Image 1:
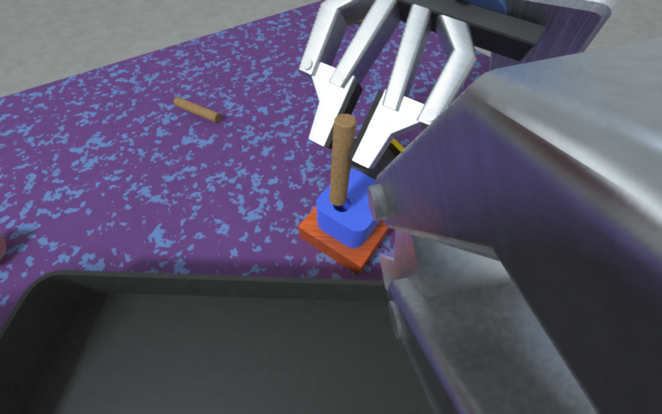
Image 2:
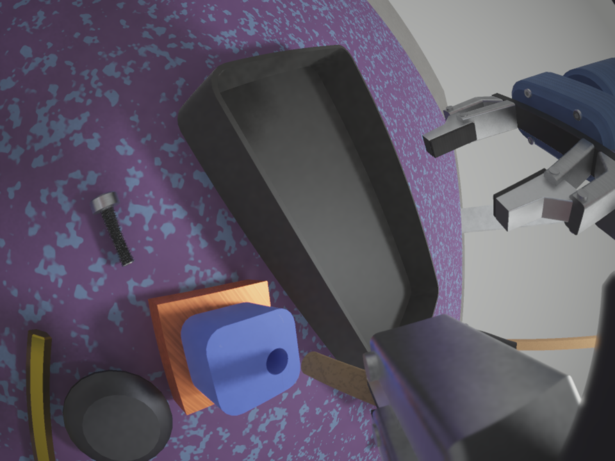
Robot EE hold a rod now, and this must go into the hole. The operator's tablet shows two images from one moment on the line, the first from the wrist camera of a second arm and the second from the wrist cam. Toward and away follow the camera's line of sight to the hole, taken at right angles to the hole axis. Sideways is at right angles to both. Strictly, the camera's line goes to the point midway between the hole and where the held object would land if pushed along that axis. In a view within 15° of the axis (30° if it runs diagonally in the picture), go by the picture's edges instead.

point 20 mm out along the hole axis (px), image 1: (343, 182)
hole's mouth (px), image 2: (277, 361)
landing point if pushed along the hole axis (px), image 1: (337, 211)
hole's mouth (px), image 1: (341, 204)
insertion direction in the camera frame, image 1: [-0.01, 0.54, 0.84]
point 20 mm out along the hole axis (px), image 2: (319, 376)
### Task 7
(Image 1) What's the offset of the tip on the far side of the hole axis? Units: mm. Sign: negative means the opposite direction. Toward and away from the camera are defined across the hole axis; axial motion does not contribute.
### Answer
-5
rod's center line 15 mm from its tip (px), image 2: (342, 376)
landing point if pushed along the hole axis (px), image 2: (288, 355)
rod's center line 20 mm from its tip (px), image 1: (340, 172)
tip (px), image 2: (309, 362)
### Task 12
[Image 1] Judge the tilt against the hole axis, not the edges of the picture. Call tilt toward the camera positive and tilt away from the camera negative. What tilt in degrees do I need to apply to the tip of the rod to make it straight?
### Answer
-6°
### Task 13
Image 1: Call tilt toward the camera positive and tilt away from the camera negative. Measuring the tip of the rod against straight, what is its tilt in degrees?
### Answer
+6°
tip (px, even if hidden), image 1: (337, 199)
